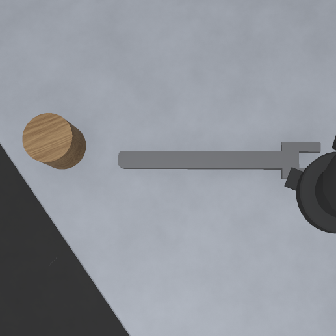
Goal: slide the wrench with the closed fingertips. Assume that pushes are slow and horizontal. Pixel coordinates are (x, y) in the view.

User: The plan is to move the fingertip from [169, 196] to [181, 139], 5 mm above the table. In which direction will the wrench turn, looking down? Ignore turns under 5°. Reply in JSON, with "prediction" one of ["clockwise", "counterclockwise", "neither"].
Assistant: {"prediction": "clockwise"}
